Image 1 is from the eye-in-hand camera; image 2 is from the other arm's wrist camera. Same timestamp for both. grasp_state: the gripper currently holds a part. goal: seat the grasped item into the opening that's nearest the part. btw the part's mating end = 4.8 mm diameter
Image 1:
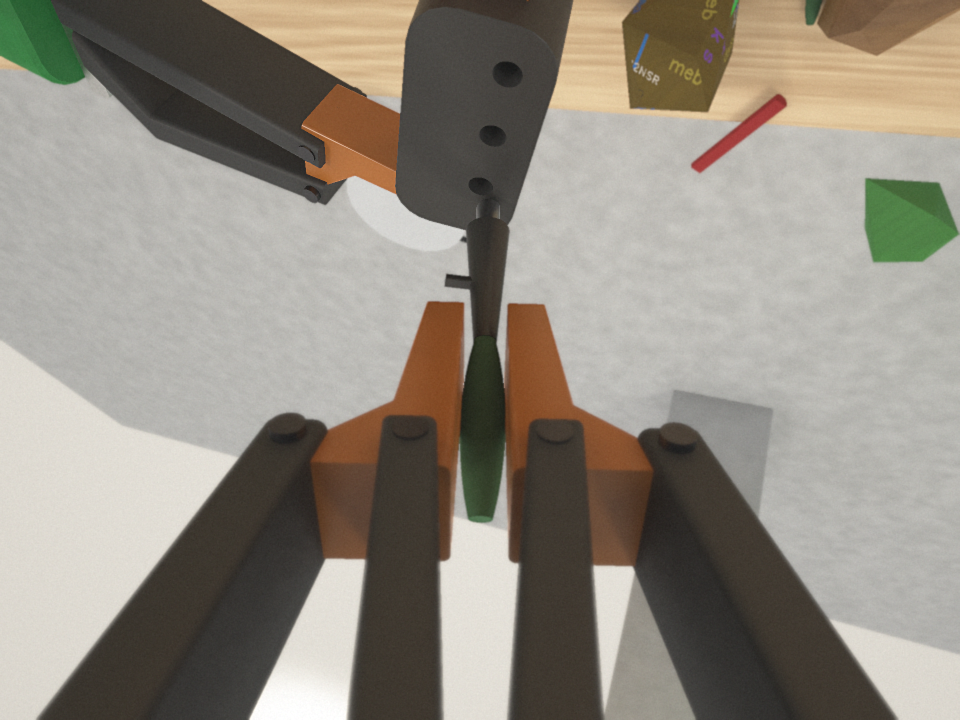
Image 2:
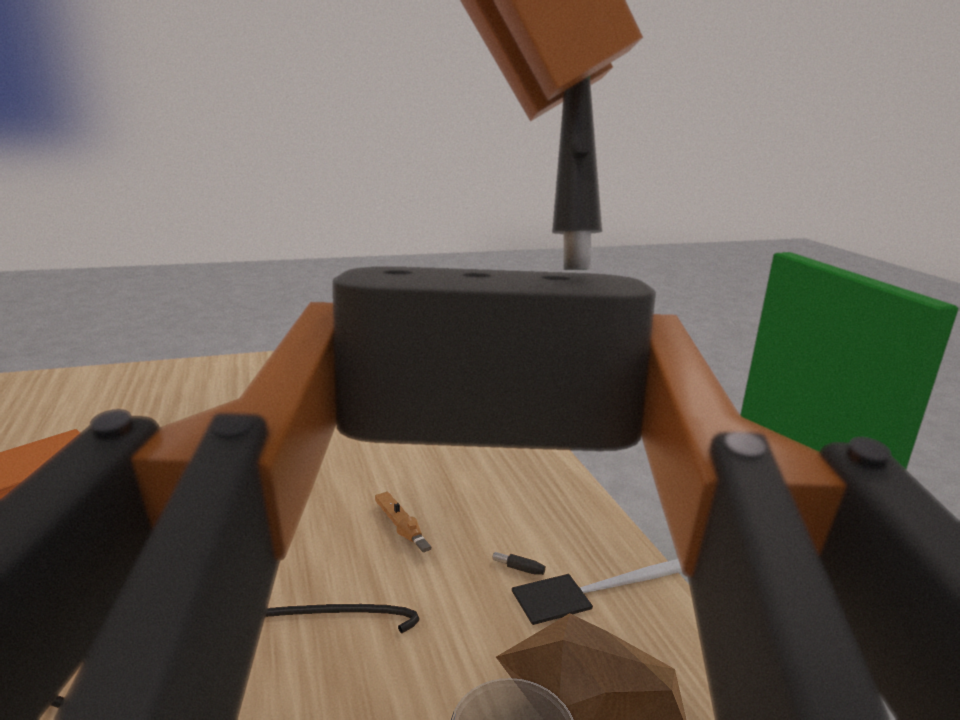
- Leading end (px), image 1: (488, 206)
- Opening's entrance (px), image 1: (480, 186)
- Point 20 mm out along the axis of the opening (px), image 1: (460, 266)
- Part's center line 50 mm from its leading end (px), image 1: (482, 430)
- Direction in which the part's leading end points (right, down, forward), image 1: [0.02, -0.88, 0.48]
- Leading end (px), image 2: (576, 269)
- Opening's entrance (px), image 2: (556, 278)
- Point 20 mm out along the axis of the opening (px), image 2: (563, 158)
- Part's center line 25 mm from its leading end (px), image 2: (577, 124)
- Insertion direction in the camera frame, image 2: [-0.03, 0.96, 0.27]
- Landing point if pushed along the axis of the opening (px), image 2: (576, 276)
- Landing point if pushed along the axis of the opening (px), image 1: (489, 201)
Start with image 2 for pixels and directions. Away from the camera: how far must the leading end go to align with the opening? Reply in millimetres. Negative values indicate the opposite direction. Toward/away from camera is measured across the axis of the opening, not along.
-2.9
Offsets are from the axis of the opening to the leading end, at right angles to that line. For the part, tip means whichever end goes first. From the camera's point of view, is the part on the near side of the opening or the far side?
The far side.
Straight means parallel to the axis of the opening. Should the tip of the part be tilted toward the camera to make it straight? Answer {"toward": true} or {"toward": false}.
{"toward": false}
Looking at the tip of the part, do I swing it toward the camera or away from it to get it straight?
Away
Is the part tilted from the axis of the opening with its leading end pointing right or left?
Right
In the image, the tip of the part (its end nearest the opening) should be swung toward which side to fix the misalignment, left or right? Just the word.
left
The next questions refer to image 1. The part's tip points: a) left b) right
a
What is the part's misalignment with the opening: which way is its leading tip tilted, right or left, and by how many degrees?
Left, 9 degrees
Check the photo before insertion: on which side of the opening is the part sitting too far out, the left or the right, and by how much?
The right, 2.5 mm
